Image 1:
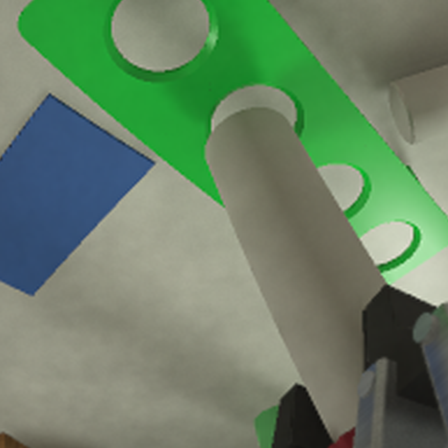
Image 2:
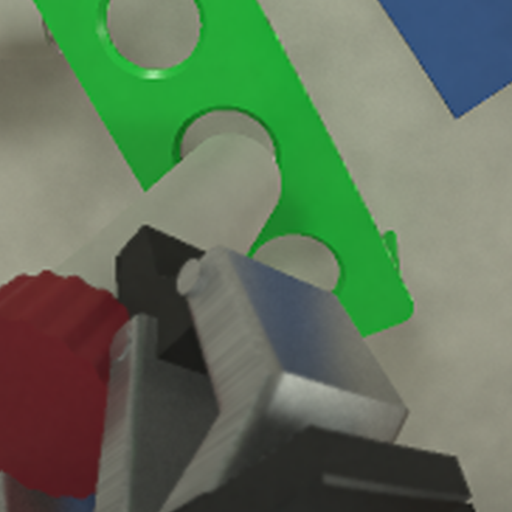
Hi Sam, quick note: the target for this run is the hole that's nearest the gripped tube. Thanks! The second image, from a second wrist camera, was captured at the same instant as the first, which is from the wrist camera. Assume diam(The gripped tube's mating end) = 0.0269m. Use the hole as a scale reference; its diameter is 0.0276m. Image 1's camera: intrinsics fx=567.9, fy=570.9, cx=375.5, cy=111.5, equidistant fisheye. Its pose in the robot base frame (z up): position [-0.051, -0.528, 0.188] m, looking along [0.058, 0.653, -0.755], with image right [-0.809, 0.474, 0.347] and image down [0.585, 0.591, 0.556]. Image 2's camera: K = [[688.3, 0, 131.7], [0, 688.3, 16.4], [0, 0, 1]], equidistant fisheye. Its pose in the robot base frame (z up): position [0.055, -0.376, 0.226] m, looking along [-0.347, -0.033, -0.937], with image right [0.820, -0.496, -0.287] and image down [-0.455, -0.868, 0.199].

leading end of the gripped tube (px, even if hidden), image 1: [248, 142]
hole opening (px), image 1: [255, 126]
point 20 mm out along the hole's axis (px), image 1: [268, 167]
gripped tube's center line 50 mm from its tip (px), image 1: [315, 275]
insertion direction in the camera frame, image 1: [-0.35, -0.56, 0.76]
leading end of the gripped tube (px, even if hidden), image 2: [233, 180]
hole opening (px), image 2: [226, 157]
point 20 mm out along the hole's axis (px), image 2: [213, 187]
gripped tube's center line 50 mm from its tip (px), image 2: [167, 258]
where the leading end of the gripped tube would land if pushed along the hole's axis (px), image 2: [239, 165]
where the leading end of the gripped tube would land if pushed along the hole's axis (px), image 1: [242, 123]
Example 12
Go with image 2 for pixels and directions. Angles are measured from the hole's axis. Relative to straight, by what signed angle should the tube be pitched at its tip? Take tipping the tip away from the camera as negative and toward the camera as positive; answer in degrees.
+2.2°
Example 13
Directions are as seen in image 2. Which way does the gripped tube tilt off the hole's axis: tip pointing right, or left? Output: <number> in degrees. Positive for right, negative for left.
8.2
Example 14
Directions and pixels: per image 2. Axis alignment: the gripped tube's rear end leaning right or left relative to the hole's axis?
left
